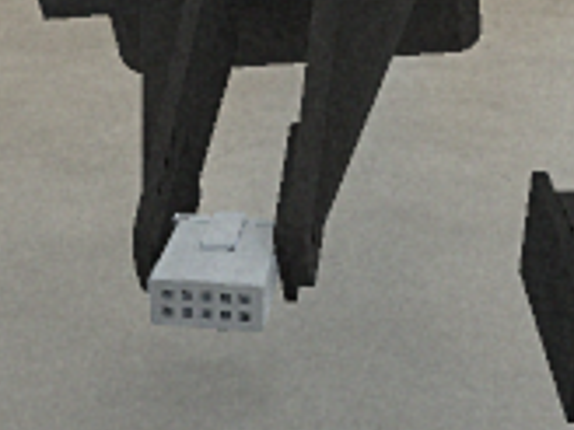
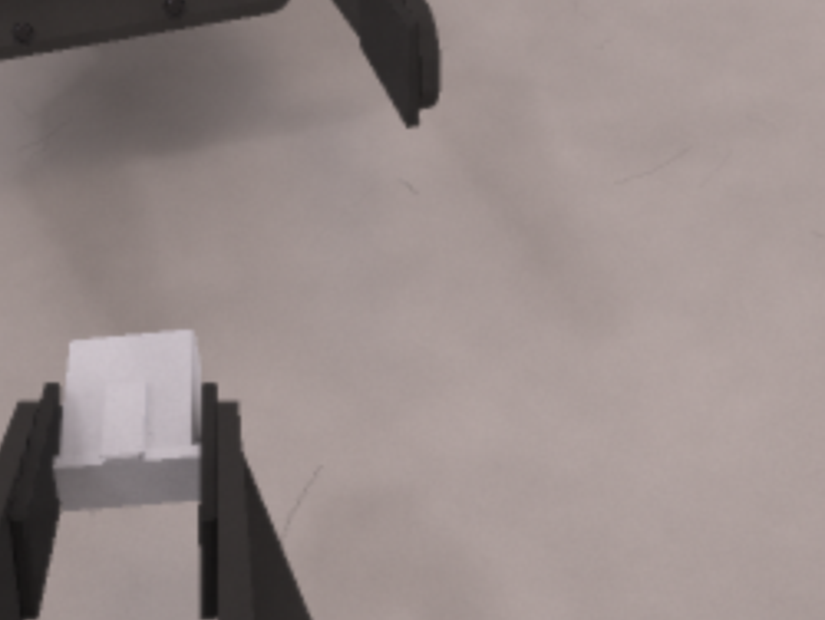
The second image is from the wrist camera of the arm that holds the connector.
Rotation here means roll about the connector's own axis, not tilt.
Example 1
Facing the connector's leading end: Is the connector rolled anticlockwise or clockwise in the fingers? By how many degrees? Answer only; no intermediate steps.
Clockwise, 7°
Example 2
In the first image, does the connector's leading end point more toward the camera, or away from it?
Toward
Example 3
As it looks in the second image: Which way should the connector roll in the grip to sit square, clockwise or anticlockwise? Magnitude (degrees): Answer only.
Clockwise, 7°
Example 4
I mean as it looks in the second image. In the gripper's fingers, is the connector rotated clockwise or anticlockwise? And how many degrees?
Anticlockwise, 7°
